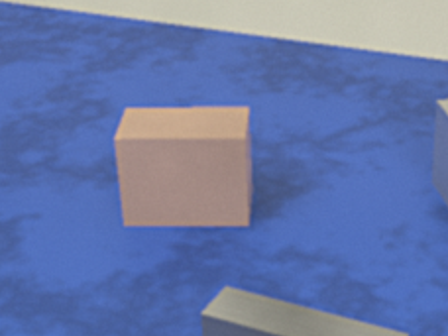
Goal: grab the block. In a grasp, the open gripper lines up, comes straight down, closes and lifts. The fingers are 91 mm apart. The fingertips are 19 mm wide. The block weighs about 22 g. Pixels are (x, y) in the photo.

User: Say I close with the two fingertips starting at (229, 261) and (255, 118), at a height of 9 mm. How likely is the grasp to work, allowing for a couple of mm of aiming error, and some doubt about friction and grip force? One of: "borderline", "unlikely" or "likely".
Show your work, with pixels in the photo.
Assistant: Way in: clear.
The fingers overlap it by 20 mm from their tips.
Width at the pads: 21 mm
Once gripped, the pads press on it head-on.
Weight: about 22 g
Center of mass: (187, 166), 16 mm horizontally from the middle of where it's gripped
The pads can hold that.
Answer: likely
